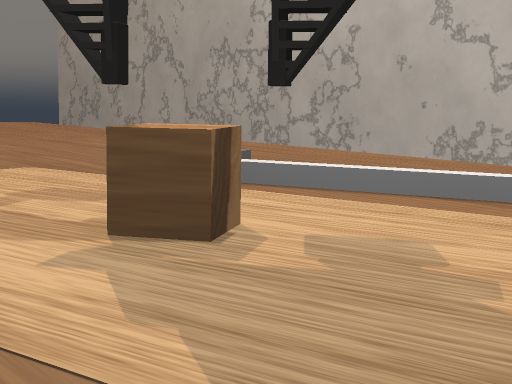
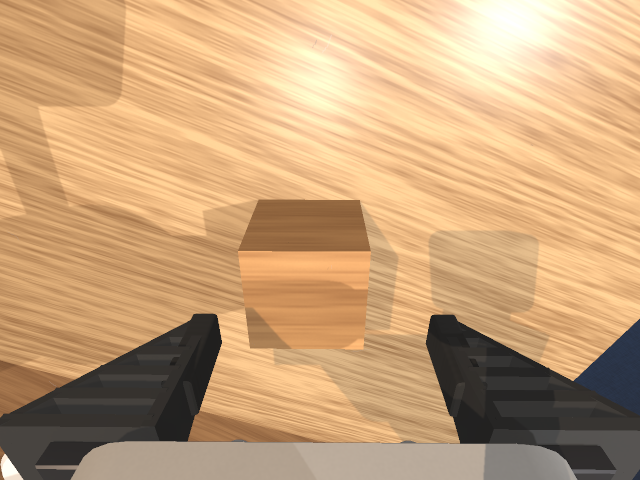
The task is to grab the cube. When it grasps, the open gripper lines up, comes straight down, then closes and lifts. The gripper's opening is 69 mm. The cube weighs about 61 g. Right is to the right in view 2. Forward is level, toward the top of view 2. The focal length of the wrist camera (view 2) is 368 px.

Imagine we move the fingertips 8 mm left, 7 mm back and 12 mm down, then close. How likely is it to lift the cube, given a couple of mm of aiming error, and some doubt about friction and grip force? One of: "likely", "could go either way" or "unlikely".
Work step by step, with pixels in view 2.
Open fingertips: (209, 321) and (395, 321)
Their height above the table: 53 mm
Way in: clear.
Between the pads: nothing. They close 6 mm short of it.
Answer: unlikely

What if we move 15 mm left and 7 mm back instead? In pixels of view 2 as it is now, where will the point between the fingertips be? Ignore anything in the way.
(281, 343)

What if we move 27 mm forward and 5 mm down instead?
(324, 249)

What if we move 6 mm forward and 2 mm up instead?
(323, 318)
